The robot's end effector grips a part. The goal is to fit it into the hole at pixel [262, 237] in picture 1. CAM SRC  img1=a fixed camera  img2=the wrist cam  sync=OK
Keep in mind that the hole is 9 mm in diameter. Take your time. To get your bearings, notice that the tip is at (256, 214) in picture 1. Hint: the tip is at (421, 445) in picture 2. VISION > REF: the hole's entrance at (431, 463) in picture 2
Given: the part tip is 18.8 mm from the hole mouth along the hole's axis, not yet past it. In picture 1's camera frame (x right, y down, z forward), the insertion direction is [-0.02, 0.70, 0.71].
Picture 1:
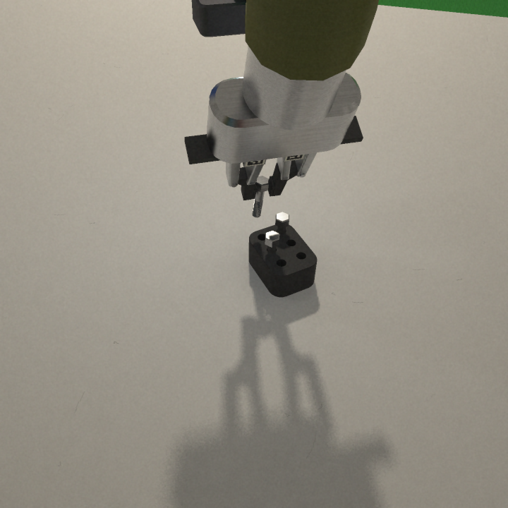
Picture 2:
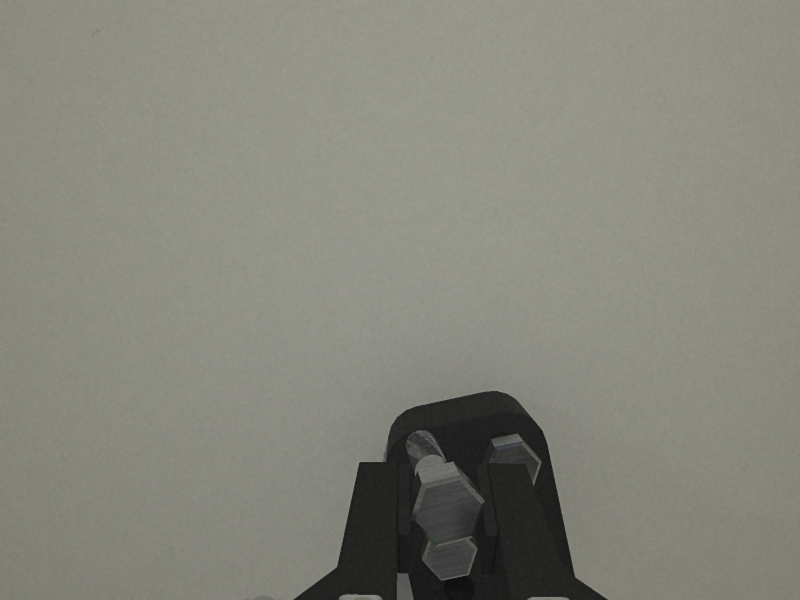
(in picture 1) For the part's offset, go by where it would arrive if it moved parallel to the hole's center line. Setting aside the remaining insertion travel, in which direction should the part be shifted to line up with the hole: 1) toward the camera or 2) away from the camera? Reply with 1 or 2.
1

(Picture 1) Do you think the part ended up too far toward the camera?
No

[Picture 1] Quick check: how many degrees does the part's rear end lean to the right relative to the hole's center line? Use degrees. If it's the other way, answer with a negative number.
+6

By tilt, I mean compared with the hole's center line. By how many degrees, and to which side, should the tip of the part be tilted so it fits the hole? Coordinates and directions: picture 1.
6° to the right
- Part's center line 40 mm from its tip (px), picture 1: (261, 180)
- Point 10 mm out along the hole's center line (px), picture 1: (262, 229)
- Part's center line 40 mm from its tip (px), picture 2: (448, 511)
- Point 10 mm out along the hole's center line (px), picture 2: (433, 475)
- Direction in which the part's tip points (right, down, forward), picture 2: [-0.09, -0.08, 0.99]
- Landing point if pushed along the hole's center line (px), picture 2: (419, 426)
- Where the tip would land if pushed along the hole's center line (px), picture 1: (255, 230)

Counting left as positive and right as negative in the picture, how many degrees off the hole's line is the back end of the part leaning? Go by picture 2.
-5°
